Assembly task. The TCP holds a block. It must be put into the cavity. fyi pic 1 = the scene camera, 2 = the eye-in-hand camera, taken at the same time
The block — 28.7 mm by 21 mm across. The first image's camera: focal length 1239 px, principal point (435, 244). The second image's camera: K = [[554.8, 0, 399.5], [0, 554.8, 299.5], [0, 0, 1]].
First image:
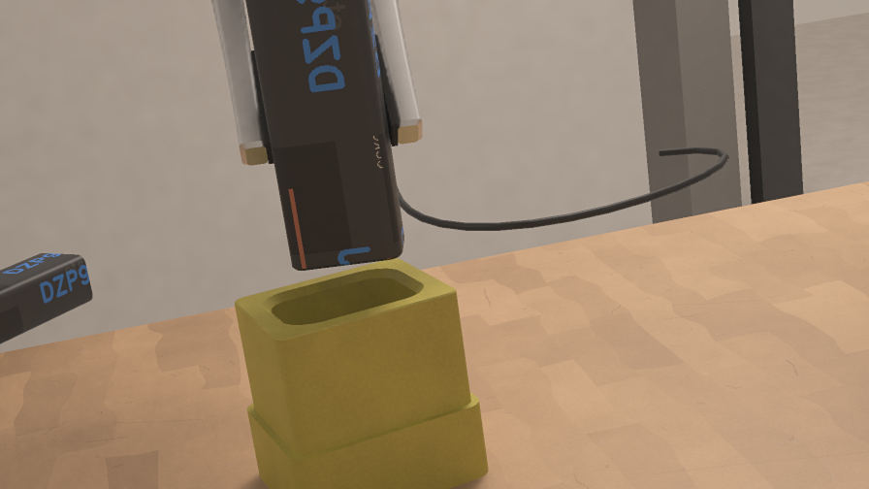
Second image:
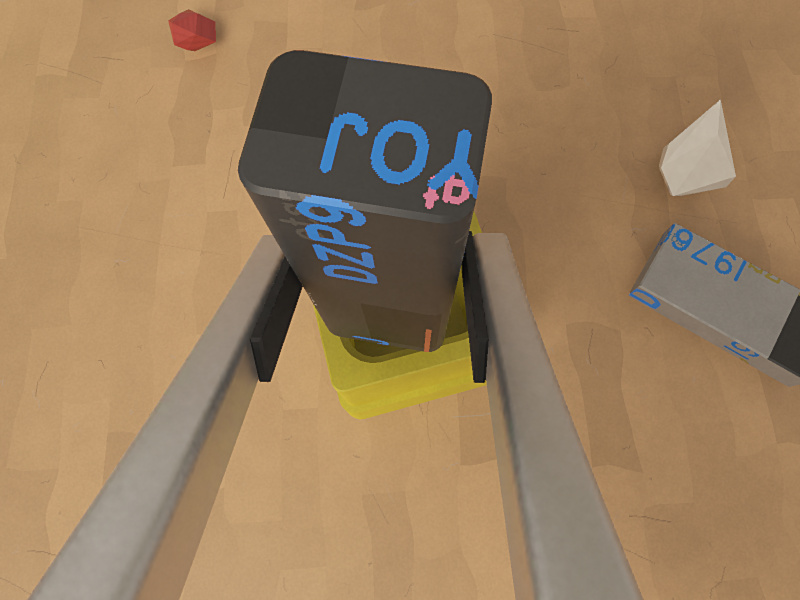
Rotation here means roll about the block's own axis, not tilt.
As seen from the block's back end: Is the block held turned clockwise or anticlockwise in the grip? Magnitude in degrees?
clockwise, 10.0°
